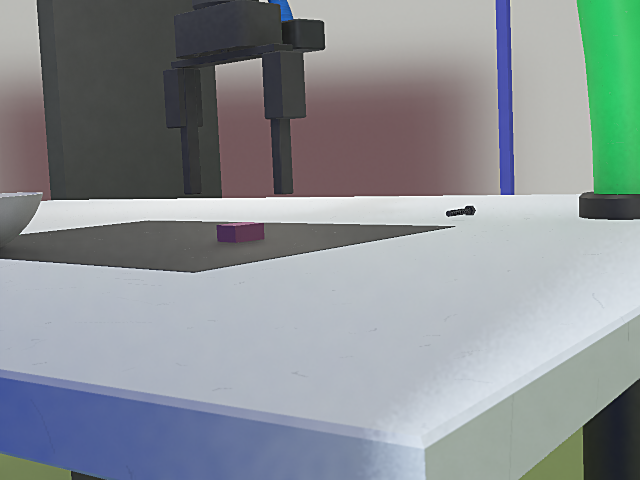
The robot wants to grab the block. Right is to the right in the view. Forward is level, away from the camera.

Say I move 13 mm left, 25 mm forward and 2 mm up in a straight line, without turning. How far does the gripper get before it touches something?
All the way
